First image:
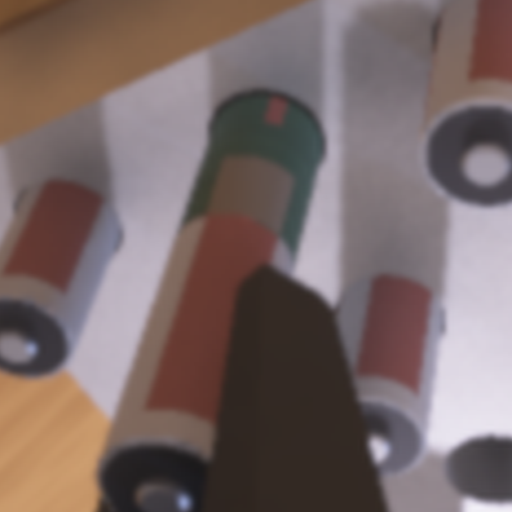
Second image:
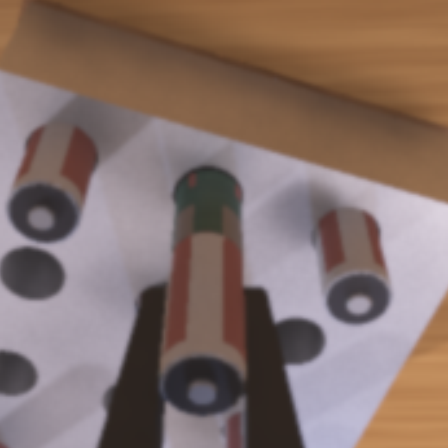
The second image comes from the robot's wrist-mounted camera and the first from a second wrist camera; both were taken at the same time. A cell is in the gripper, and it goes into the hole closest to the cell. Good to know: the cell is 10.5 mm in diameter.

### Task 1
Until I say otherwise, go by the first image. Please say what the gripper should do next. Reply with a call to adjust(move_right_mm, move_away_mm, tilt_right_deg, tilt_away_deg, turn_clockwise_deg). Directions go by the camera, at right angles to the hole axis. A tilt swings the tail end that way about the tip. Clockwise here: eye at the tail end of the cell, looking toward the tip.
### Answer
adjust(-0.1, 0.1, 0, 0, 0)
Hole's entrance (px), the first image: (266, 140)
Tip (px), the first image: (267, 141)
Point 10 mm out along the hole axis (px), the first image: (247, 205)
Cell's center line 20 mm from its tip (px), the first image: (227, 278)
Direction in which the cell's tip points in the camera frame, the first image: [0.17, -0.65, 0.75]
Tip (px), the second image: (208, 198)
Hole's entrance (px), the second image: (208, 197)
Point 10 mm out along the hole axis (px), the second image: (206, 231)
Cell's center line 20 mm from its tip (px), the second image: (206, 271)
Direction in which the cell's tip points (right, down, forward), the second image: [0.00, -0.59, 0.81]
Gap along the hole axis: 0.2 mm
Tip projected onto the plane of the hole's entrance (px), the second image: (209, 197)
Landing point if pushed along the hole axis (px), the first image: (268, 140)
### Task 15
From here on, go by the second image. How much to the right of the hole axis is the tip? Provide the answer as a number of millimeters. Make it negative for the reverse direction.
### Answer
+0.1
